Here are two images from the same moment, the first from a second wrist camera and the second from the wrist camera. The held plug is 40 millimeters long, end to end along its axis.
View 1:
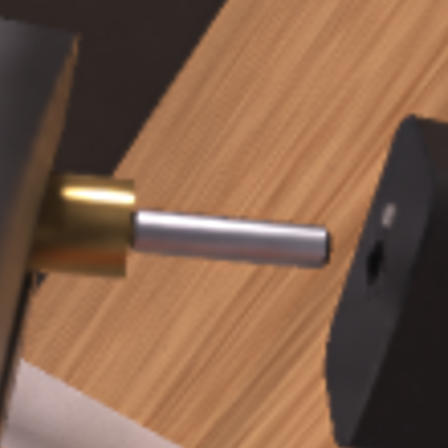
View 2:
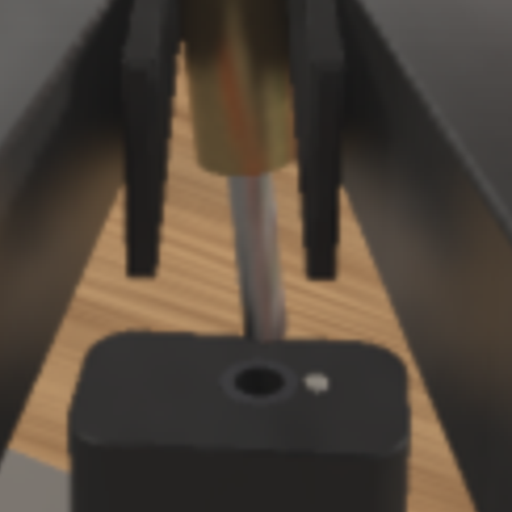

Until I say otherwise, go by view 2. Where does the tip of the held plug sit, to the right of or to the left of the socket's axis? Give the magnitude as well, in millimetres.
0.5 mm right
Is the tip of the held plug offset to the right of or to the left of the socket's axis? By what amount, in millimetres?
0.5 mm right
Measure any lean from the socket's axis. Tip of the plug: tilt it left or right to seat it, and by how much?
Left by 6°
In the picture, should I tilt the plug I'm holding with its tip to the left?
Yes
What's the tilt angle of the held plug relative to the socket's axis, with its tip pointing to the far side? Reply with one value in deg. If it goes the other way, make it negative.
0
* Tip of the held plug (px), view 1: (328, 248)
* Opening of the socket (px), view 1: (375, 263)
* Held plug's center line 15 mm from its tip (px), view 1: (163, 233)
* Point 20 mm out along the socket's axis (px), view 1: (159, 223)
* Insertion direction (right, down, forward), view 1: [0.98, 0.19, 0.09]
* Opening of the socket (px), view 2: (259, 382)
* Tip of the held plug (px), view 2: (266, 336)
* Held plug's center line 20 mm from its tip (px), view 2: (245, 131)
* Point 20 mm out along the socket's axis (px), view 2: (262, 180)
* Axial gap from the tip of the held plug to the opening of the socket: 4.5 mm
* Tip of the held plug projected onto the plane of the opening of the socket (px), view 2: (265, 380)
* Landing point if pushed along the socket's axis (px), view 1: (376, 257)
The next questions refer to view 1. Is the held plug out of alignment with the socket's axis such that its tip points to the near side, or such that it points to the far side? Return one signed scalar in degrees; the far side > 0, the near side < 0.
-2
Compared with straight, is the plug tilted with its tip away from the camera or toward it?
It's tilted with its tip toward the camera.
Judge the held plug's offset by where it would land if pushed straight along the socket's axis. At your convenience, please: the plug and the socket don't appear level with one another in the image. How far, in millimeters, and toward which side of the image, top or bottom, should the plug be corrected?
Toward the bottom, 0.6 mm
